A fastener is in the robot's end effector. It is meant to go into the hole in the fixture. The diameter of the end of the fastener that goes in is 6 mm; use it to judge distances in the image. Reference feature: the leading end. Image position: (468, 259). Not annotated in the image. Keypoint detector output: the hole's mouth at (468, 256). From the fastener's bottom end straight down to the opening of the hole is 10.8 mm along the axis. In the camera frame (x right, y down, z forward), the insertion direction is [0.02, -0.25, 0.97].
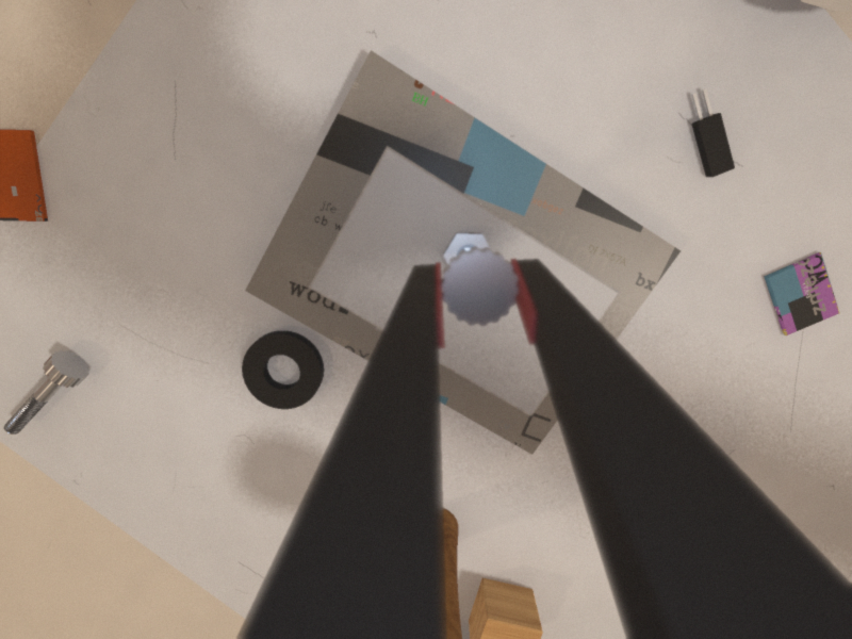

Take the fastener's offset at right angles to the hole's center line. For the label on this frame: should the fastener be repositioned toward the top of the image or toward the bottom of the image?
Bottom
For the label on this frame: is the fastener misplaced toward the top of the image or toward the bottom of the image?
Top
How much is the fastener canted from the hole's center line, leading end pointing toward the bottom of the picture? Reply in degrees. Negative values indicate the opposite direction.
0
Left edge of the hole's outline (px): (456, 256)
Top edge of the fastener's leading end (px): (468, 248)
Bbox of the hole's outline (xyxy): [456, 244, 480, 268]
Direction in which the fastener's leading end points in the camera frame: [0.02, -0.25, 0.97]
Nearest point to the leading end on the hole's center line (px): (471, 261)
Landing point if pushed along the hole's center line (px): (465, 253)
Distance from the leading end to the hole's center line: 1 mm
